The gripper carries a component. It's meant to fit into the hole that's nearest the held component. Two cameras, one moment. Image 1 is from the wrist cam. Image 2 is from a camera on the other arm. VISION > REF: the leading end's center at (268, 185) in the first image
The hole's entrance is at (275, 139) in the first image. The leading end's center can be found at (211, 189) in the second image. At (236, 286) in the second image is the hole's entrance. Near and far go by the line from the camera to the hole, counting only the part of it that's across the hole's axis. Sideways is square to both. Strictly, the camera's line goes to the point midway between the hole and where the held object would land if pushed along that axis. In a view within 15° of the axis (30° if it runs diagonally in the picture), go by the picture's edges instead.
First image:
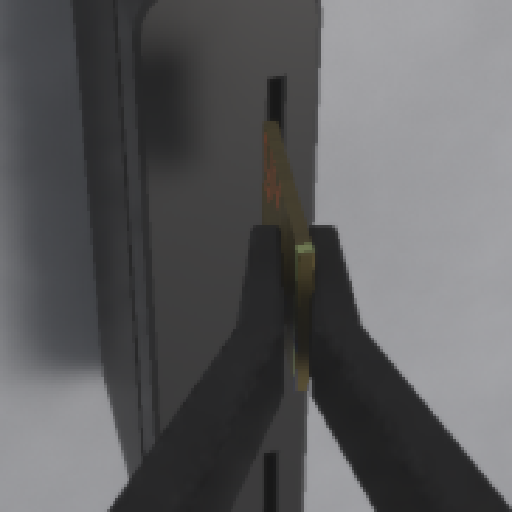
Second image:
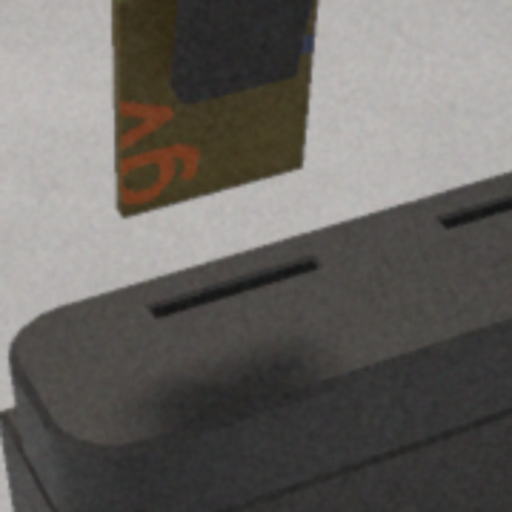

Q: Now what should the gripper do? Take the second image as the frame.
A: Tilt the component's rear end 3° left and 7° farther from the camera, pivoting on its leading end. Shift the component 3 mm right and 10 mm farther from the camera. Then slide it straight in.
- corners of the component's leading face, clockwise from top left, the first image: (262, 120), (276, 119), (274, 246), (261, 247)
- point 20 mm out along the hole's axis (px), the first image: (311, 206)
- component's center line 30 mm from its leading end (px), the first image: (302, 315)
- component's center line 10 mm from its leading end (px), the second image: (213, 122)
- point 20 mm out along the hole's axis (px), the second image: (232, 157)
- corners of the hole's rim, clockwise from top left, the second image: (149, 306), (312, 256), (320, 266), (157, 316)
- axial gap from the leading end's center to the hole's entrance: 22 mm
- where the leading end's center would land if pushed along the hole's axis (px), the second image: (216, 331)
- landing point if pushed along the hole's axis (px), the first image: (232, 113)
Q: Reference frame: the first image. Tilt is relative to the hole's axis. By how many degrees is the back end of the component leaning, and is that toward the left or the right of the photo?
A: 7°, toward the left.
